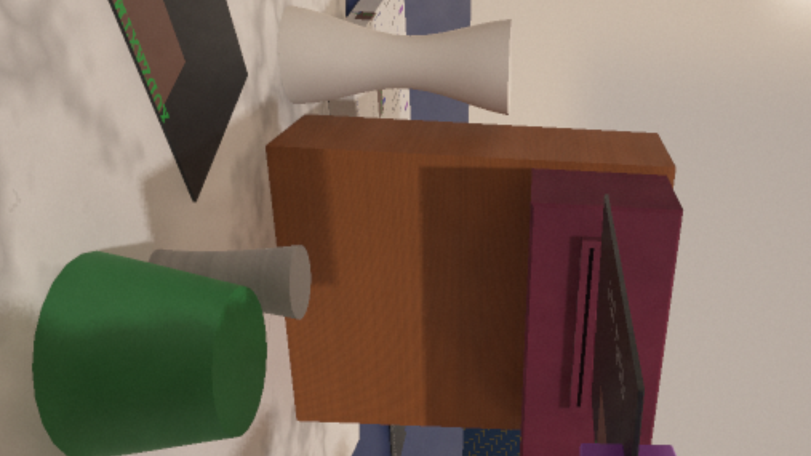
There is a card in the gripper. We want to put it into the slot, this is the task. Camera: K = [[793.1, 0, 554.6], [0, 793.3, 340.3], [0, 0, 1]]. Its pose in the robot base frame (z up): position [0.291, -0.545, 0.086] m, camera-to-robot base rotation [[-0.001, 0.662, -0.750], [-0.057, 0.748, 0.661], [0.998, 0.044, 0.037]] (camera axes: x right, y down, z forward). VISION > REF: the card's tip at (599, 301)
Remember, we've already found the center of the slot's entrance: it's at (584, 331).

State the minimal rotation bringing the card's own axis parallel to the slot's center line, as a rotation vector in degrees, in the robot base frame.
[0, -1, 0]
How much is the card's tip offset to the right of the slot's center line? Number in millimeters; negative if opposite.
+4.8
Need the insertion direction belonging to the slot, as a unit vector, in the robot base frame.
[-0.97, 0.24, 0.00]
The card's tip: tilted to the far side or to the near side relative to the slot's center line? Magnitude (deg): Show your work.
If it were straight, the card would be seen about 25° from end-on
It's seen about 25° from end-on
Its back end leans 25 - 25 = 0°
So: 0°
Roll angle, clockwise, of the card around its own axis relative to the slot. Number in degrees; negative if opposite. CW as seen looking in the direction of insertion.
-1
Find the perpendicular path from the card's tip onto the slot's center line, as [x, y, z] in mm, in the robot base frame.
[6.7, 27.7, 0.4]
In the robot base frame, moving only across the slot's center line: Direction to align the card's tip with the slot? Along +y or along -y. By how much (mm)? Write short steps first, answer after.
Move right ≈ -4.8 mm, along [-0.04, -0.18, 0.98]
Move to the far side ≈ 28.1 mm, along [0.23, 0.96, 0.18]
y: -4.8 × -0.18 + 28.1 × 0.96 = 27.8 mm
So: 27.8 mm +y
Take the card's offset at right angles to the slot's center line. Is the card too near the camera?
Yes
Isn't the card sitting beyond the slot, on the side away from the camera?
No
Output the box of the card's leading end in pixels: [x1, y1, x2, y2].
[591, 200, 607, 391]
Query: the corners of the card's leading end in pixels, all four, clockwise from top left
(603, 200), (607, 200), (595, 391), (591, 391)
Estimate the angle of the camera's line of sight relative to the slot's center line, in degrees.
27
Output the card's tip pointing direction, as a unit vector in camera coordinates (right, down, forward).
[0.00, -0.46, 0.89]
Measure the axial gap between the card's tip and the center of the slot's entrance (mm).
39.4
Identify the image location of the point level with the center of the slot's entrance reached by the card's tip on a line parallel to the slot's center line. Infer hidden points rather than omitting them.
(590, 243)
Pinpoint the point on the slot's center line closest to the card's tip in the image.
(591, 400)
